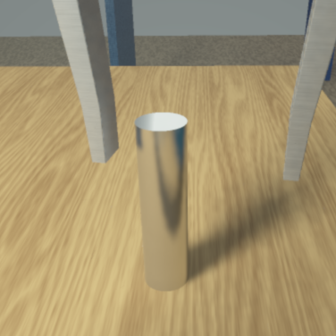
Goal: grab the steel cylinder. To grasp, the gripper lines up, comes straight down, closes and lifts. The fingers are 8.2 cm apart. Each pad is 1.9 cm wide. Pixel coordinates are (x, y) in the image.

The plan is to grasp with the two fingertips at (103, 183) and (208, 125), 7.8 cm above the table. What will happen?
It's held firmly, and lifts cleanly.
